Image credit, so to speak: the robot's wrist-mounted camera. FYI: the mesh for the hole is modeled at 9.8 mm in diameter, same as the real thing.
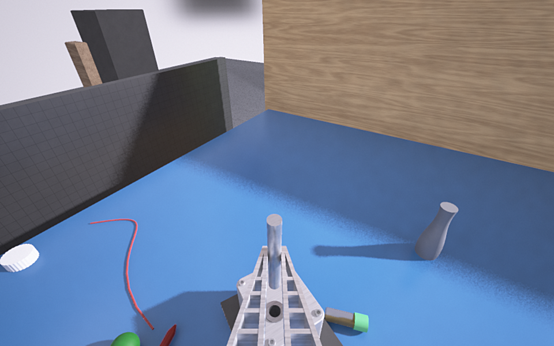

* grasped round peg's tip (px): (274, 283)
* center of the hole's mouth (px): (274, 311)
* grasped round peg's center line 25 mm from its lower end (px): (274, 264)
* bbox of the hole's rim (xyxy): [268, 305, 280, 317]
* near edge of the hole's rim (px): (274, 317)
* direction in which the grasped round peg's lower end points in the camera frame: [0.00, 0.77, 0.64]
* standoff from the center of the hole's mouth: 44.9 mm
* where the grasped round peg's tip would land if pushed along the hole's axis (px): (274, 315)
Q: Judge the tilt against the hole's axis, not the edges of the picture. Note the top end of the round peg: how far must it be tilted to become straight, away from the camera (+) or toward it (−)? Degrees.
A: 5°
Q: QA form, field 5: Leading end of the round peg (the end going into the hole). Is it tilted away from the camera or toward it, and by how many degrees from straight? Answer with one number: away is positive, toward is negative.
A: 5°
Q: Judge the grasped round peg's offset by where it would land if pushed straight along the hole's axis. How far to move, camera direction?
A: 3.8 mm away from the camera.
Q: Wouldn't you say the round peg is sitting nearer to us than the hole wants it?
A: Yes
